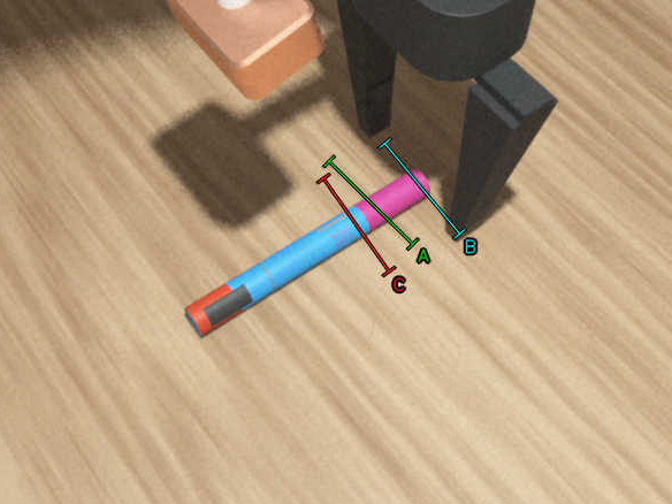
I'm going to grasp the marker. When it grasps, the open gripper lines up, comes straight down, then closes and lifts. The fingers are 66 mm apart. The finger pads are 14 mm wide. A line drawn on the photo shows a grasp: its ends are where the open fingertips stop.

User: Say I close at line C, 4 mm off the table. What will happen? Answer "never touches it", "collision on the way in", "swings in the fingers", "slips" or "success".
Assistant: success
